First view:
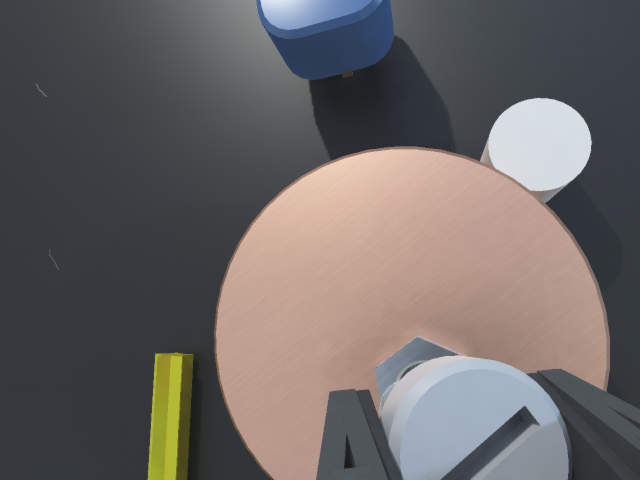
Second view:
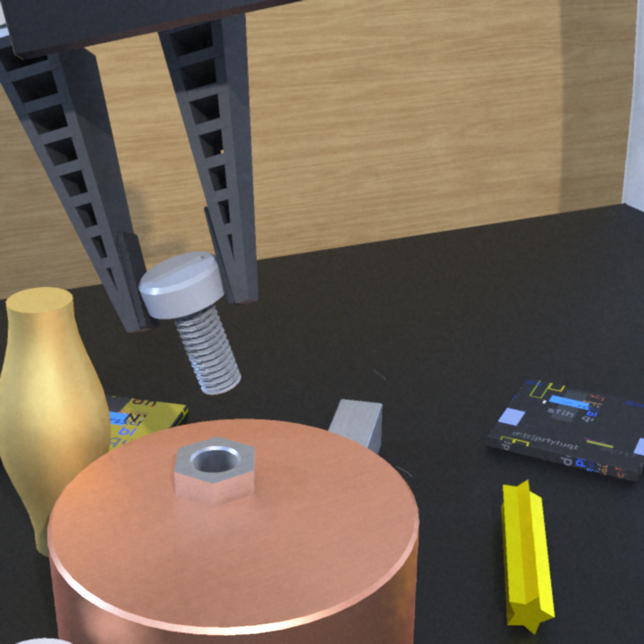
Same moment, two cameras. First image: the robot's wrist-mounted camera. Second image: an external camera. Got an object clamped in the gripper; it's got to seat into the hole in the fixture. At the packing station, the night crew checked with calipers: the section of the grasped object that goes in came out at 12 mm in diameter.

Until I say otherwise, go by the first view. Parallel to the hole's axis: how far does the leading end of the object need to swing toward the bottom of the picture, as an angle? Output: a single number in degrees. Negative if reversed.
-4
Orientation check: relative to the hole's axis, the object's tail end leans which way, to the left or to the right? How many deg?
right, 16°
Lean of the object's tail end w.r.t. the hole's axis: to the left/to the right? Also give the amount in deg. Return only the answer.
right, 16°
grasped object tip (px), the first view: (408, 409)
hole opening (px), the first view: (425, 391)
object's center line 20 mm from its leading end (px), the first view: (441, 430)
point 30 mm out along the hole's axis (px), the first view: (424, 420)
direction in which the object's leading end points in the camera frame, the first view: [-0.07, 0.19, 0.98]
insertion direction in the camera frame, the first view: [0.22, 0.12, 0.97]
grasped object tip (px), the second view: (221, 383)
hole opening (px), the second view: (215, 459)
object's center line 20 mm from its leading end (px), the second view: (198, 322)
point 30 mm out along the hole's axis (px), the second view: (211, 366)
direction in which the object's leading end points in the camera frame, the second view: [0.28, 0.86, 0.43]
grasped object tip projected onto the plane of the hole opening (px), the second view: (224, 461)
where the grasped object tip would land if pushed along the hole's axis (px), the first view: (413, 387)
